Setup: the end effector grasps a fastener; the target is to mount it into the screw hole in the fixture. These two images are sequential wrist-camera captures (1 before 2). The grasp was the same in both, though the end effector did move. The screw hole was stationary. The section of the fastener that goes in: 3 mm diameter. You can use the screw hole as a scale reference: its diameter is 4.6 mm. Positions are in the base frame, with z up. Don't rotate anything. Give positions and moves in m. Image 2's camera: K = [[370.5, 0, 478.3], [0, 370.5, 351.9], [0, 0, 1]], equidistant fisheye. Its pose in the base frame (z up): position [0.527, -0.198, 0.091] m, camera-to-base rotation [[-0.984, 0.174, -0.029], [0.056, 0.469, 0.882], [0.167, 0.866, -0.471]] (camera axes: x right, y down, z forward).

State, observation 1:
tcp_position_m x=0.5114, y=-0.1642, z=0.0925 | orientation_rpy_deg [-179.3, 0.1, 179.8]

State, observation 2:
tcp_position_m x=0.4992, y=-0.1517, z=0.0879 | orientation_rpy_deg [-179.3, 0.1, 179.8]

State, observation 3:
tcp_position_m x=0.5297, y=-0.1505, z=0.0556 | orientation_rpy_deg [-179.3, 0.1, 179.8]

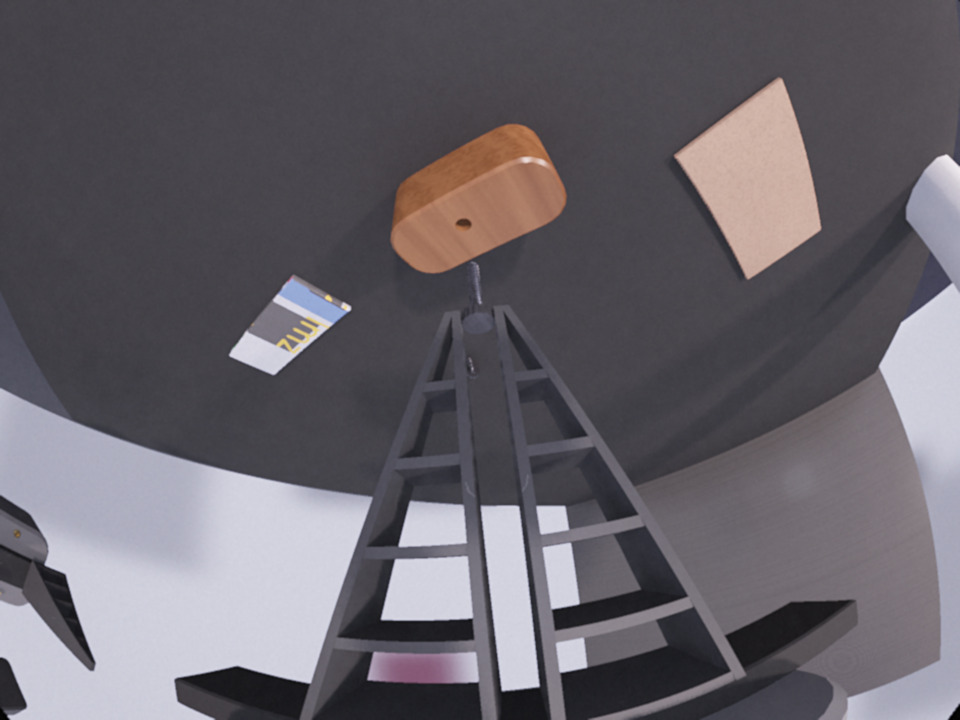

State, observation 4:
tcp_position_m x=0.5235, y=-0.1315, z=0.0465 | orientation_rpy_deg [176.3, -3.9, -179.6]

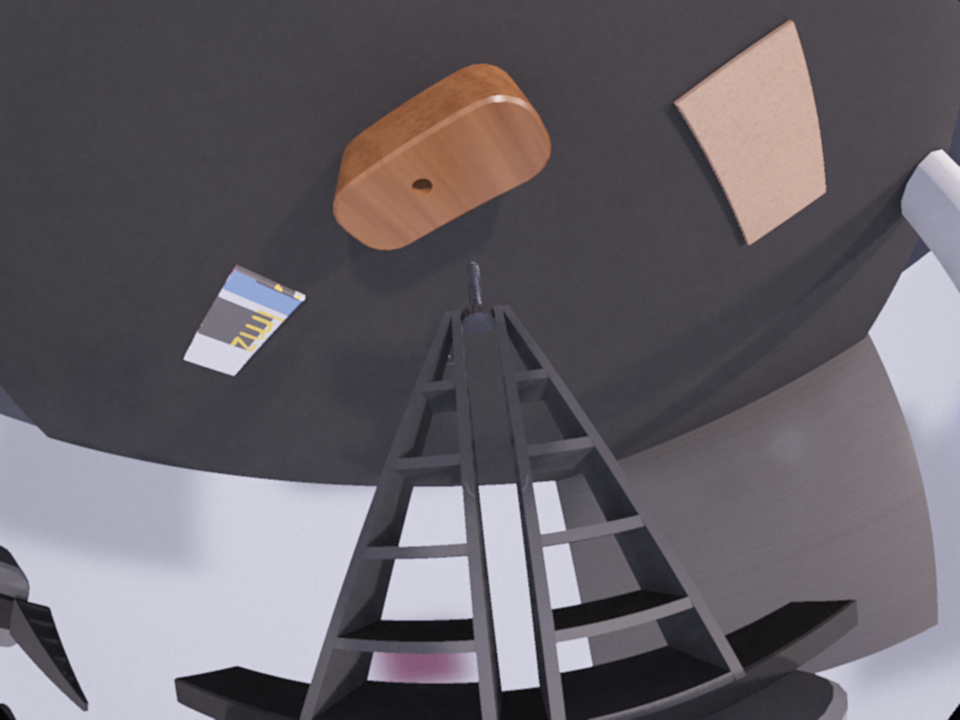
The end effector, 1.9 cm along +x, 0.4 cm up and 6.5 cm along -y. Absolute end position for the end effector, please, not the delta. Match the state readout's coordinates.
x=0.5425, y=-0.1965, z=0.0505
